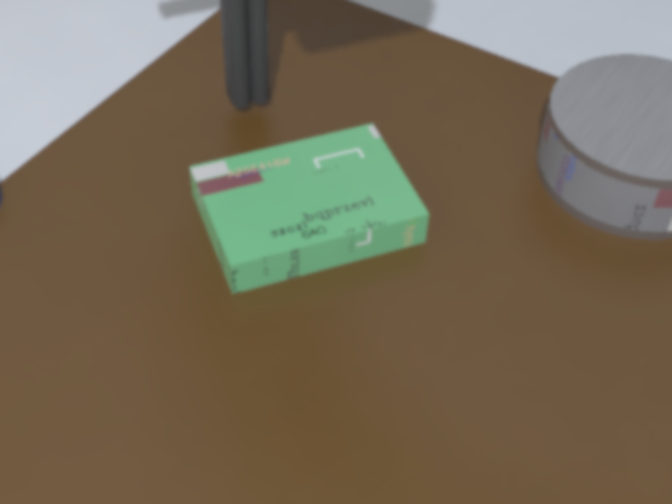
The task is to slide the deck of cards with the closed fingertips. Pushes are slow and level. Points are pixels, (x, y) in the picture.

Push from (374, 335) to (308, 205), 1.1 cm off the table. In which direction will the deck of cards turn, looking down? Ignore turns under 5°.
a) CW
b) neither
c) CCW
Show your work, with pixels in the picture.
In the picture, it goes mostly up.
The center of mass is at (306, 204).
The push's line passes through the center of mass.
Pushing up, through the center of mass, slides it with almost no turn.
Answer: b
